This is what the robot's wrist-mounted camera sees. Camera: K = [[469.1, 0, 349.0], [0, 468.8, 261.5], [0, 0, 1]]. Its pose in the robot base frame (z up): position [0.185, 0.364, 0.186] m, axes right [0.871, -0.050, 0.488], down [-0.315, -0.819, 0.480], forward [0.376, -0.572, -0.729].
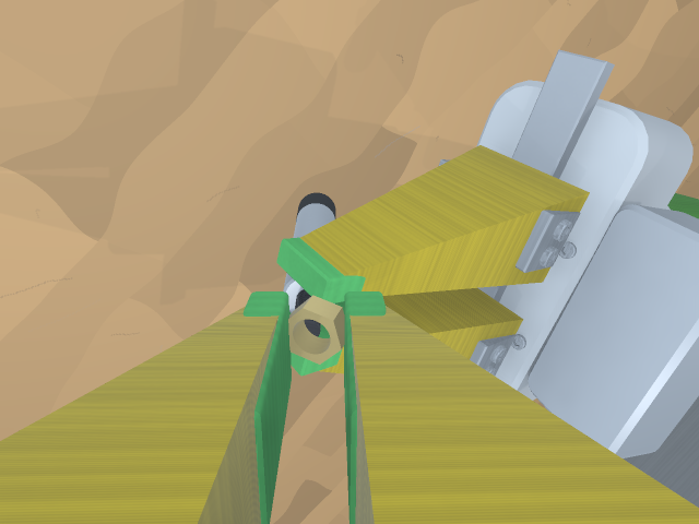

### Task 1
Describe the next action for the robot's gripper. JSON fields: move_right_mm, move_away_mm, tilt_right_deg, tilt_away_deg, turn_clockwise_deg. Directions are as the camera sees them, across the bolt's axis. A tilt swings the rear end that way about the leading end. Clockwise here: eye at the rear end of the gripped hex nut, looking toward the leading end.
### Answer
{"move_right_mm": -2.8, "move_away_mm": 9.1, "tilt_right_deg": 19, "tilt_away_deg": 2, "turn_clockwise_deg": 0}
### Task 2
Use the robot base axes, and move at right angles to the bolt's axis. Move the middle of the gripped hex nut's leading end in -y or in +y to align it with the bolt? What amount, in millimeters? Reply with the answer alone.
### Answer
-y, 8.6 mm
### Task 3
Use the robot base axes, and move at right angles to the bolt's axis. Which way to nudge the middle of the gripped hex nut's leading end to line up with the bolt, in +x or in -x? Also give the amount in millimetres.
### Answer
-x, 4.2 mm
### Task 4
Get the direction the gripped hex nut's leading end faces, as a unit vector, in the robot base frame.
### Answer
[0.70, -0.20, -0.68]
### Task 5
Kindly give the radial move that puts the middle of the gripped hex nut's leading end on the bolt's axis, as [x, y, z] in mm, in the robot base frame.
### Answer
[-4.2, -8.6, -0.8]
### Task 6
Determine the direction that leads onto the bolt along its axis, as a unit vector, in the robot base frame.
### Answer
[0.45, -0.14, -0.88]
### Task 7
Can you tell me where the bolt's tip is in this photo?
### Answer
[306, 331]
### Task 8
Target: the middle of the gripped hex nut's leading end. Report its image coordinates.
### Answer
[321, 322]
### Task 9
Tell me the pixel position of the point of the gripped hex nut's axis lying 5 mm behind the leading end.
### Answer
[311, 336]
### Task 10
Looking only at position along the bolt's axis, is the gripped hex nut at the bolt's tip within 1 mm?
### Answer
No
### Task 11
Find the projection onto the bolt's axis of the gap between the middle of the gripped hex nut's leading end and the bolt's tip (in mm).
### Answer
9.8 mm
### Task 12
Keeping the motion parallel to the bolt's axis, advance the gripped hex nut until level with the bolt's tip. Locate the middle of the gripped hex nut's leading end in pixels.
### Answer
[322, 293]
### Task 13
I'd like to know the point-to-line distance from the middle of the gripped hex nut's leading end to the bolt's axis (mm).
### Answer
9.6 mm
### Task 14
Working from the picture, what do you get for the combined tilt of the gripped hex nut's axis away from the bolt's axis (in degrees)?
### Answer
19 deg
